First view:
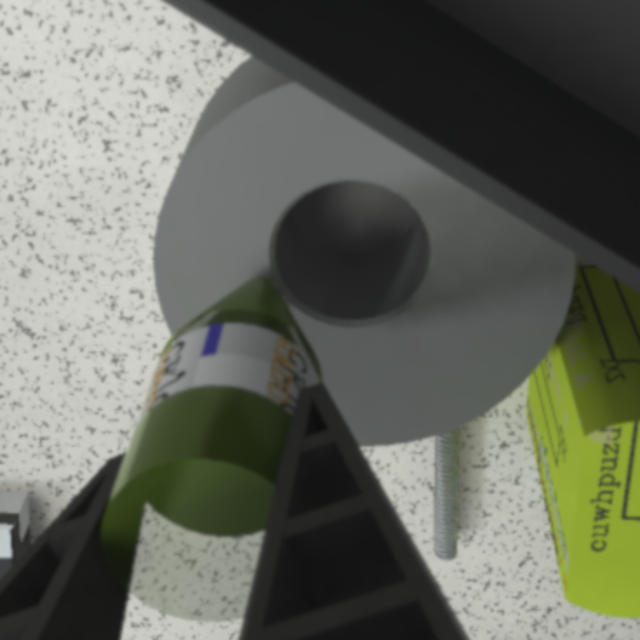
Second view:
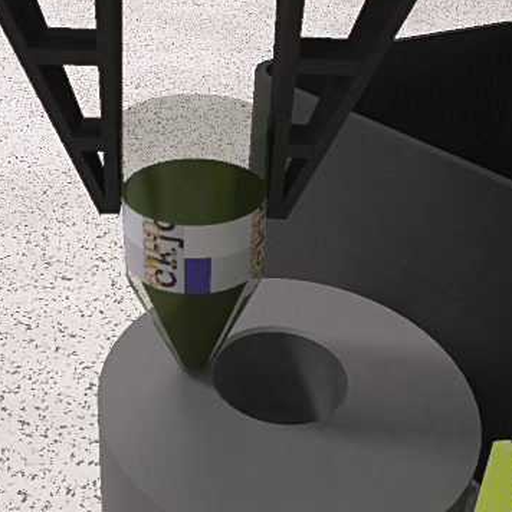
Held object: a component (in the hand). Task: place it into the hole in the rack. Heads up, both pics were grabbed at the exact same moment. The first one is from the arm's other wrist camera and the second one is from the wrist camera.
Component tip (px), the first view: (259, 292)
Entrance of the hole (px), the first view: (352, 254)
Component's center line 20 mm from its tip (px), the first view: (240, 376)
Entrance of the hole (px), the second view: (280, 370)
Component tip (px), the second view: (194, 363)
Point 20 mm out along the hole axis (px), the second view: (289, 280)
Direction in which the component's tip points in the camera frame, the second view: [-0.02, 0.90, 0.44]
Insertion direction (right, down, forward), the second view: [-0.04, 0.91, 0.42]
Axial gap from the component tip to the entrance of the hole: 1.3 mm
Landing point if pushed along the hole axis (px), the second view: (194, 368)
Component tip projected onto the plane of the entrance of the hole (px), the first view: (260, 288)

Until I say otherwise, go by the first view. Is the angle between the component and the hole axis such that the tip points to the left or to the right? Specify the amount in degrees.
1° right

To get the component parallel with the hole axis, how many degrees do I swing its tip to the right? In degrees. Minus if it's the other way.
-1

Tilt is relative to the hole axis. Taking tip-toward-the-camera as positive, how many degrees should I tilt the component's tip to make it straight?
-2 degrees

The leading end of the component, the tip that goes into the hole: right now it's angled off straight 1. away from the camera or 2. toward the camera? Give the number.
2

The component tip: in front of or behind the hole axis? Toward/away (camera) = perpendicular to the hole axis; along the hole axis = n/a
Behind

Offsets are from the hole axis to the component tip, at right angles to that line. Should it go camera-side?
Yes.

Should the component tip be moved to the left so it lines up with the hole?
No

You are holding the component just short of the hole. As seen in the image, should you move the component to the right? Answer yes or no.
Yes

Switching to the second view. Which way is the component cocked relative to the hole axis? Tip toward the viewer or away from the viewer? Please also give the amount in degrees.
1° away

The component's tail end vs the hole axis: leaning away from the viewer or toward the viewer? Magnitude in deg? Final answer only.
1° toward
